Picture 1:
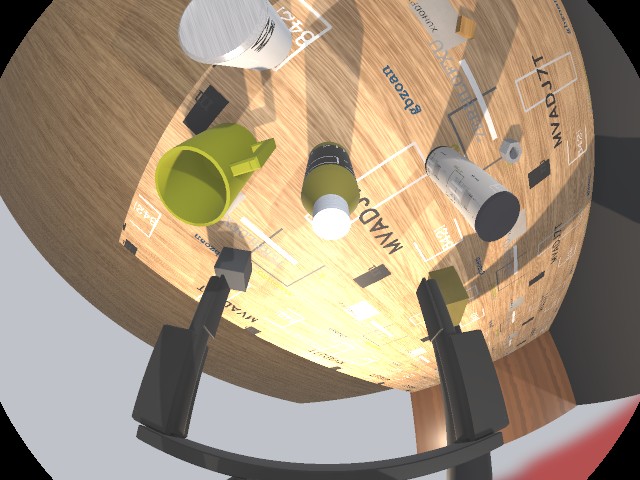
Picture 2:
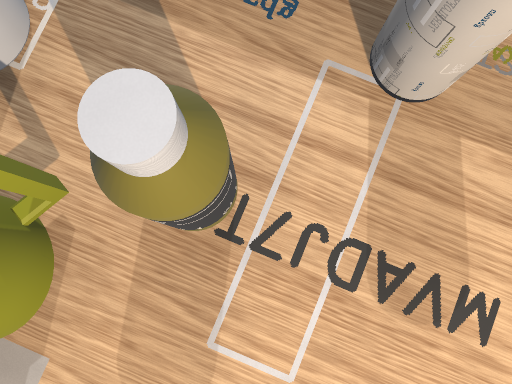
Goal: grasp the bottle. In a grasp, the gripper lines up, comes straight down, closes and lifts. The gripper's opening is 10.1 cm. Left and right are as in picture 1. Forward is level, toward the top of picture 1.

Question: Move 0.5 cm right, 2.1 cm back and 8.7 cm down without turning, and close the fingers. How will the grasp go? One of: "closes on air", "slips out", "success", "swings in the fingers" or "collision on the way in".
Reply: slips out
